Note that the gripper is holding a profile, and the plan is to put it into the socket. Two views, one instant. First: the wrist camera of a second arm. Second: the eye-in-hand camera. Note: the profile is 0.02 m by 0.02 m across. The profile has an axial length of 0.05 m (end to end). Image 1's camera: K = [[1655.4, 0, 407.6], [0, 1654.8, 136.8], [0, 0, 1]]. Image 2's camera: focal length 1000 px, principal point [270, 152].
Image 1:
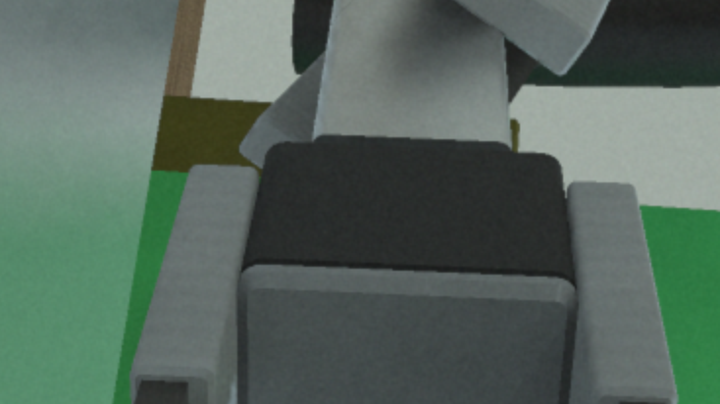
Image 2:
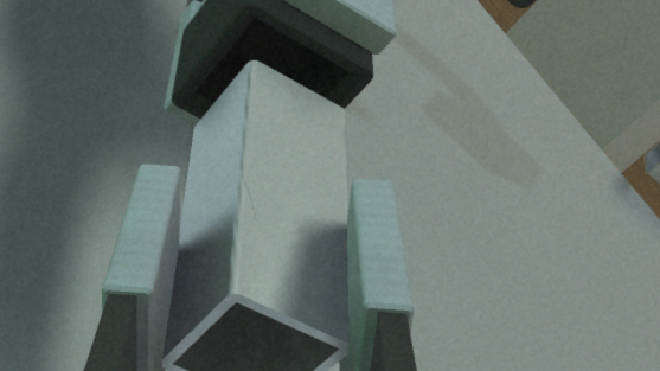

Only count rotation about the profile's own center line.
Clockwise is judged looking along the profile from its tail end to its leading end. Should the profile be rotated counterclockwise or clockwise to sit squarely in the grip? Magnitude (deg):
counterclockwise, 31 degrees
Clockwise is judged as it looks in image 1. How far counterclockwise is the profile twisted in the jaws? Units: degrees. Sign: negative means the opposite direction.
31
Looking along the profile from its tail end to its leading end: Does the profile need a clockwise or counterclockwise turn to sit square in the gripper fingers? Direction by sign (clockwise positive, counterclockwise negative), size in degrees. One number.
-31
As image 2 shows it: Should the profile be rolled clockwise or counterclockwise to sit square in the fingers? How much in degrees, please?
counterclockwise, 31 degrees
